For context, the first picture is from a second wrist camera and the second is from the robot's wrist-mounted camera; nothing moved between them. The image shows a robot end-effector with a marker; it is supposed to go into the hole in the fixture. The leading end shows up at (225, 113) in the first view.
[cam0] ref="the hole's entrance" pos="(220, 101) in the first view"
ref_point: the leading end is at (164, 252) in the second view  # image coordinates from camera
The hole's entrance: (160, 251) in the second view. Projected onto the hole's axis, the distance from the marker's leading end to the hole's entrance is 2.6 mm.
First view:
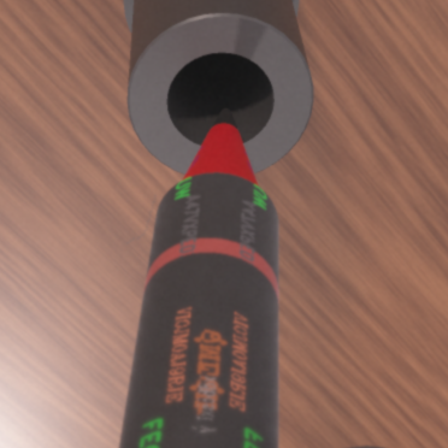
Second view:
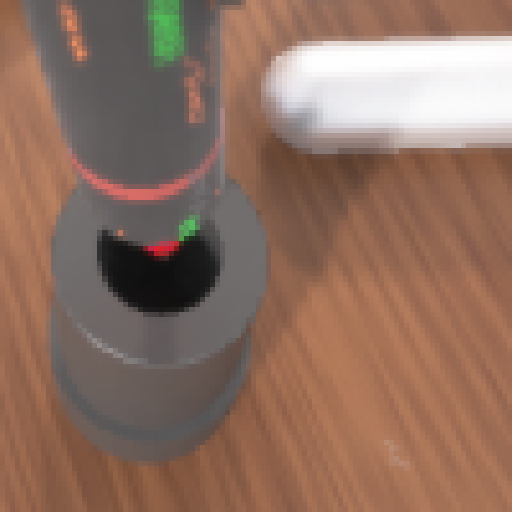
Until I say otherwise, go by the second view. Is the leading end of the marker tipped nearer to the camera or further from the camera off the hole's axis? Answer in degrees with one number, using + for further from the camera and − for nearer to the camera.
1
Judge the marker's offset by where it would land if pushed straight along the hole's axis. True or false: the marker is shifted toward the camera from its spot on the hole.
True
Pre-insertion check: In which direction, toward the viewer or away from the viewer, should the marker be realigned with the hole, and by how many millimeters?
Away from the viewer, 0.8 mm
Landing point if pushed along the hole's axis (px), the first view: (225, 105)
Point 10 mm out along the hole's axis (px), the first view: (223, 131)
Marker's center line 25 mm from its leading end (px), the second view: (154, 188)
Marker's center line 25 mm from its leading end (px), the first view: (218, 200)
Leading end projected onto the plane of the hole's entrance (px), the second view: (163, 258)
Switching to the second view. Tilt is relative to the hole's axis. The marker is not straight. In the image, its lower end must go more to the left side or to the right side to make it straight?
left
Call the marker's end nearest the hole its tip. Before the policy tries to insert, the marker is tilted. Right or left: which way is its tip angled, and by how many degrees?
Right, 5 degrees
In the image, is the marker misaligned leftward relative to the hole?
No
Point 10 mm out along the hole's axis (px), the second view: (163, 227)
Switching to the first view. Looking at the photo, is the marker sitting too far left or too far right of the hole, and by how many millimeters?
Too far right, 0.7 mm
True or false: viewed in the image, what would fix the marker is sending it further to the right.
False
